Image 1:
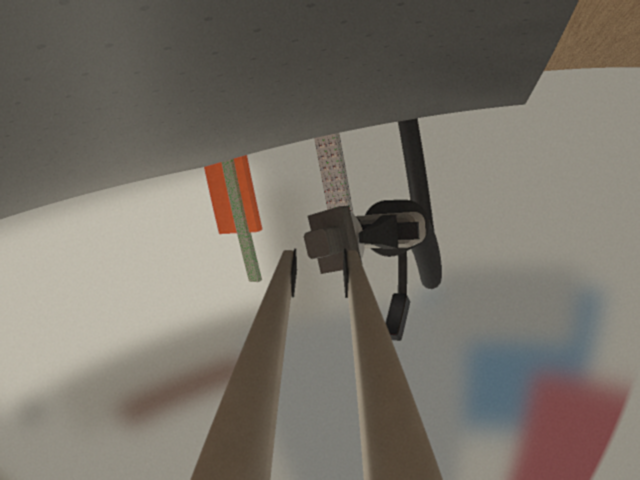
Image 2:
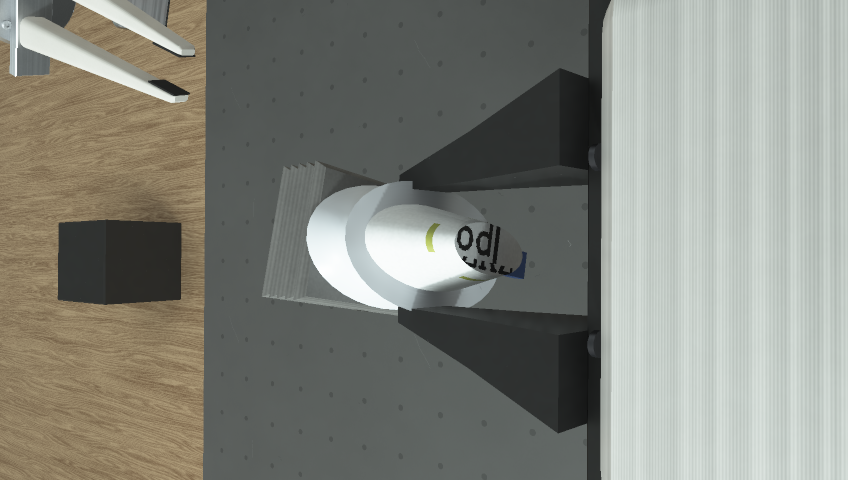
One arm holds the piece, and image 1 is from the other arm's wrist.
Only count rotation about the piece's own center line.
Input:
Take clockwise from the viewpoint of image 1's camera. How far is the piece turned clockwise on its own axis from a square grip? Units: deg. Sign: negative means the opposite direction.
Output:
-10

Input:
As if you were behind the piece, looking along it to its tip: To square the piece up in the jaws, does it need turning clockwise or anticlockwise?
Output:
Anticlockwise

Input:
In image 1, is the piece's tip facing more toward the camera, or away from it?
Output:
Toward

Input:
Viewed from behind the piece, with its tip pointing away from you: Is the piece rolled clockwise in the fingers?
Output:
Yes

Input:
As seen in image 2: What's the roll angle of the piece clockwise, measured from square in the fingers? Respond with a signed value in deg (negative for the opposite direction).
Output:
10
